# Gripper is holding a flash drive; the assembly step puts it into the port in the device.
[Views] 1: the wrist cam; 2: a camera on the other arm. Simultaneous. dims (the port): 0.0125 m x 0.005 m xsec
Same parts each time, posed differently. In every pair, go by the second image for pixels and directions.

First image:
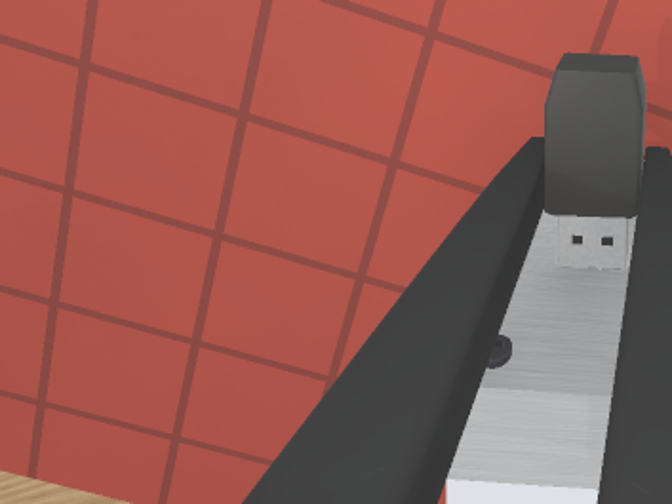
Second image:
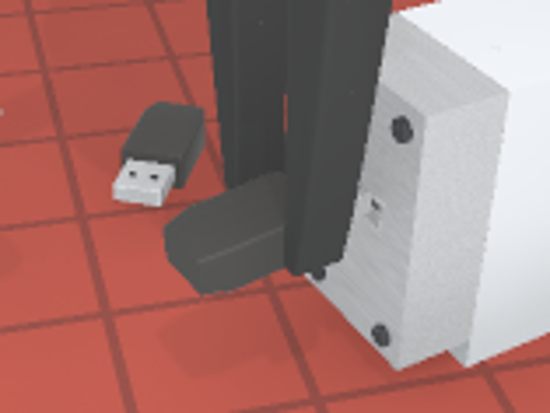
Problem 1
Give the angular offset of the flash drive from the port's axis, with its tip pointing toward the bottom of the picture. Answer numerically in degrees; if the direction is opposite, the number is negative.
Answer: -5

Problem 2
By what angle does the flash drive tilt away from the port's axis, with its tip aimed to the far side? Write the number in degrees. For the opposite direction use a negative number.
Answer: -1

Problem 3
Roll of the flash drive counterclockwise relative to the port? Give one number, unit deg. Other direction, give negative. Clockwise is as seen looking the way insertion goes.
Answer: +1

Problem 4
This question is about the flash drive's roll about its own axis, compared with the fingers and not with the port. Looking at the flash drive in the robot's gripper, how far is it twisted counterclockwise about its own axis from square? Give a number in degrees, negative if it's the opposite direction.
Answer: 0

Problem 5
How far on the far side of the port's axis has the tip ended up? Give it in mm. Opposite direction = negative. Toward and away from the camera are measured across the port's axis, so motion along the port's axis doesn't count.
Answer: -1.7

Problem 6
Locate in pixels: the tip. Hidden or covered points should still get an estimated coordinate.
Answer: [353, 187]

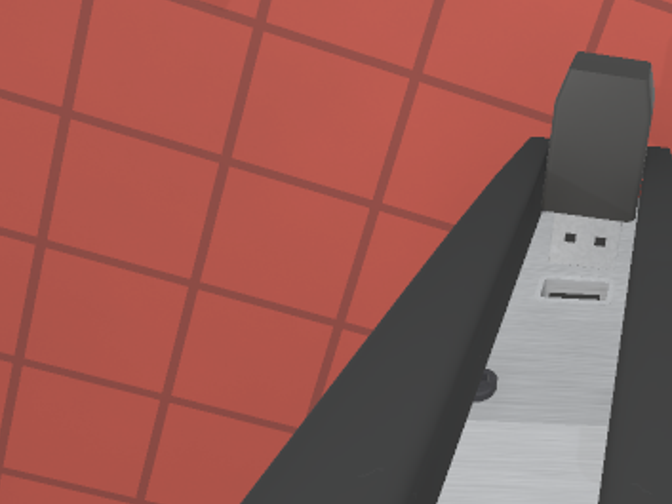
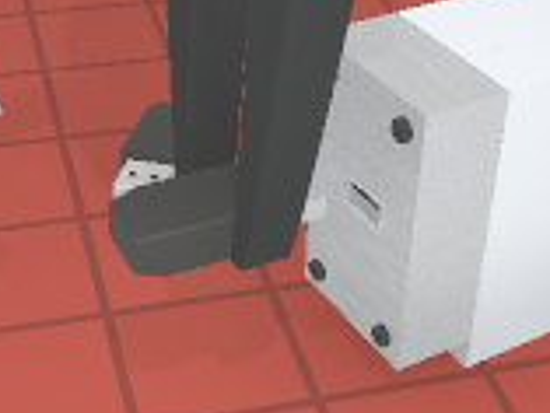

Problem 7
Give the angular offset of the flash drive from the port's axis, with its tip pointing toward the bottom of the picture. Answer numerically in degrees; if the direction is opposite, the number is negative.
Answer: +3

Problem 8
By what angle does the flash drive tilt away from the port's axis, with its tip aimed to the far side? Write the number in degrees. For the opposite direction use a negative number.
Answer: -3

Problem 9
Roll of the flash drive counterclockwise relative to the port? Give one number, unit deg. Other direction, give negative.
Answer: -1

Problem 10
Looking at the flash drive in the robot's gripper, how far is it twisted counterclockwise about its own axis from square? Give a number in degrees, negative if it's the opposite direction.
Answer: 0

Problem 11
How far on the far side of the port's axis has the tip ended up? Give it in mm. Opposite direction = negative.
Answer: -1.9

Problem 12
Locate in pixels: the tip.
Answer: [311, 190]

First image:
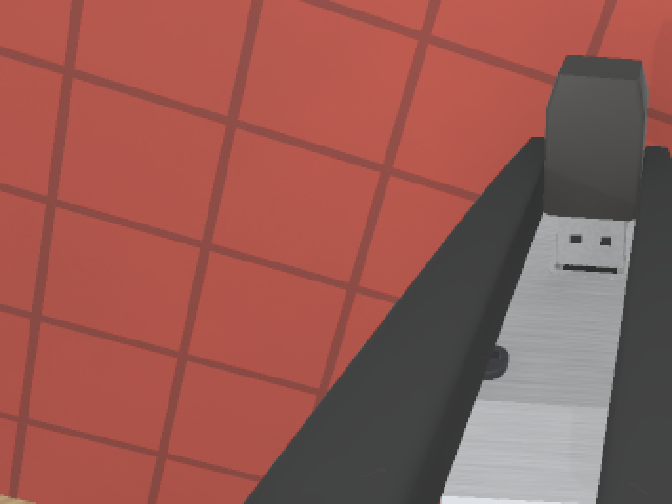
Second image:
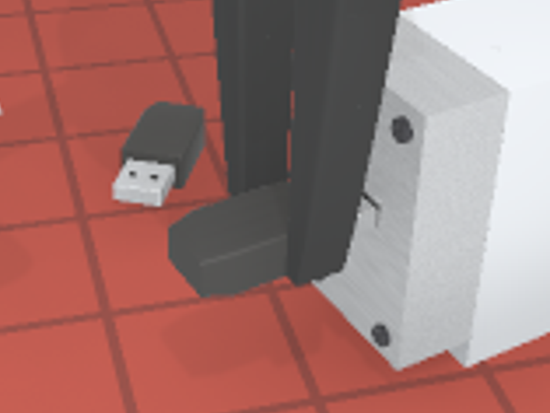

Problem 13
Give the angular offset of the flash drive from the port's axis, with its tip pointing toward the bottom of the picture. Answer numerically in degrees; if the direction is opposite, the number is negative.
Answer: -1

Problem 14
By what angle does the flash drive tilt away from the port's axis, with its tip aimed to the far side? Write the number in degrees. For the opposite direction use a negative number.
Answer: 0

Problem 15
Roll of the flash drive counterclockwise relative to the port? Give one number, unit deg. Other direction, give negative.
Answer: 0

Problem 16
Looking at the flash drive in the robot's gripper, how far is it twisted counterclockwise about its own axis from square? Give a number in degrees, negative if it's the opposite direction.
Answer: 0

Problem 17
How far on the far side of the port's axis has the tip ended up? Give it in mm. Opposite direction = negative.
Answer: 0.0

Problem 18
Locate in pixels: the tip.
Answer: [358, 202]

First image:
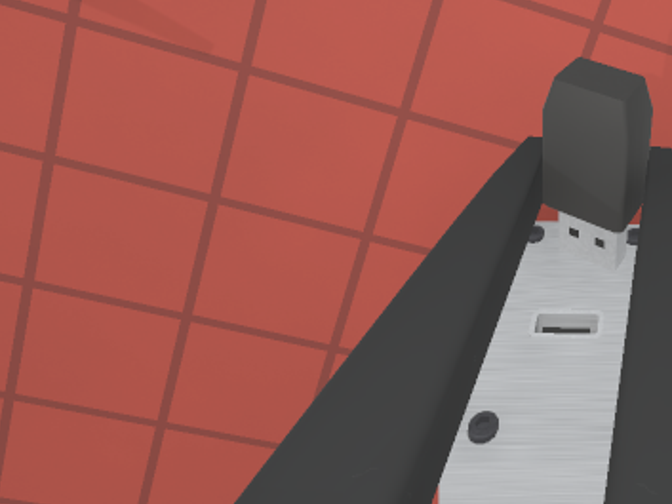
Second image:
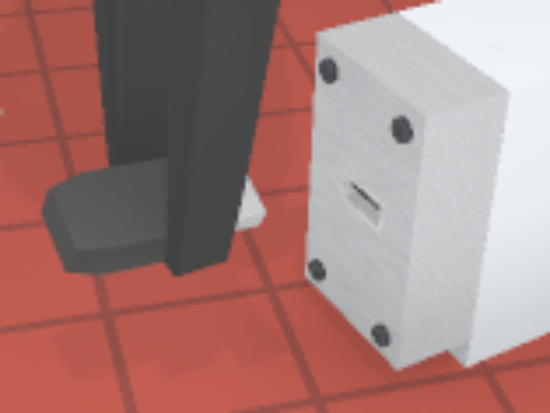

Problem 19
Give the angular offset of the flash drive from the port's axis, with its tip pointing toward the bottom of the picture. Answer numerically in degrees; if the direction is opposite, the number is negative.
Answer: +5

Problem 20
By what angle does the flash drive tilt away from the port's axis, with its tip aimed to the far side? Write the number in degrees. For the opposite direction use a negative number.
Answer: +5

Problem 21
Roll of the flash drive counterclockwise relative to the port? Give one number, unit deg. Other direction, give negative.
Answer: -25

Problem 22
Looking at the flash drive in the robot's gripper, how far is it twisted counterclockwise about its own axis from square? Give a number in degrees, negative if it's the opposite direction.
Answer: -21

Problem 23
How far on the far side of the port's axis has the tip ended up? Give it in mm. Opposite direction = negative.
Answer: -0.9

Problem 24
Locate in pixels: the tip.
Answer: [250, 193]
